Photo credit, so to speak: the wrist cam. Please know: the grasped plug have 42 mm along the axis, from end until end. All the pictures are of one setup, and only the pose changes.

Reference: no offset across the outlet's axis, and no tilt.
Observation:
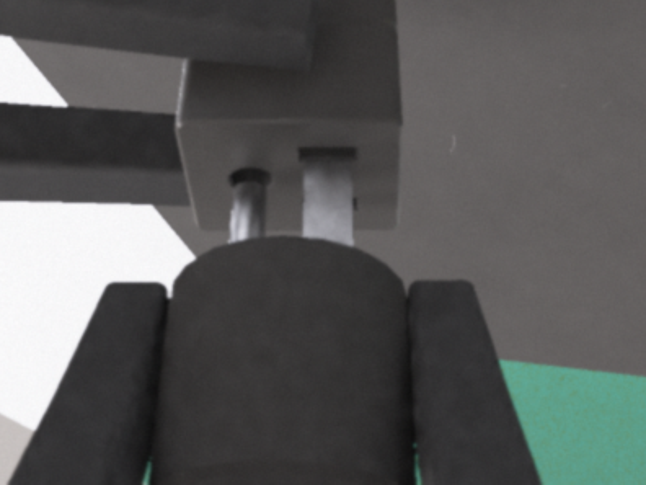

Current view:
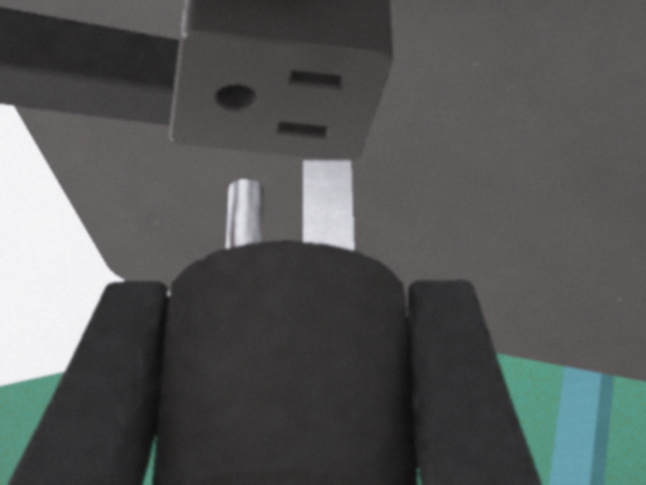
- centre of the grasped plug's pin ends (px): (289, 185)

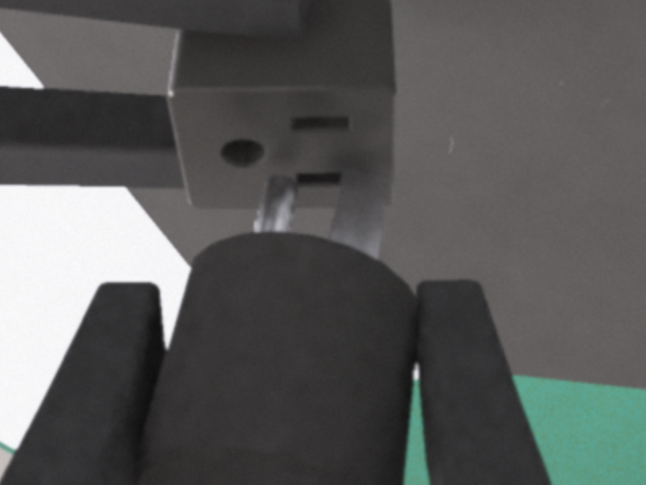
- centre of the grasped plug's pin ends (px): (323, 190)

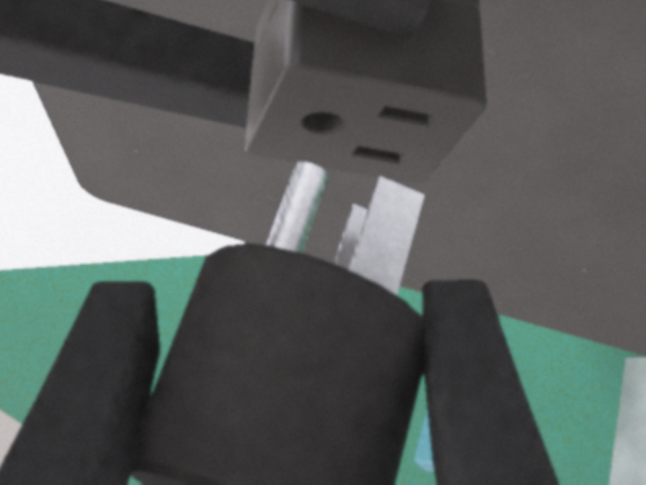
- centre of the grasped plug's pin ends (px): (352, 184)
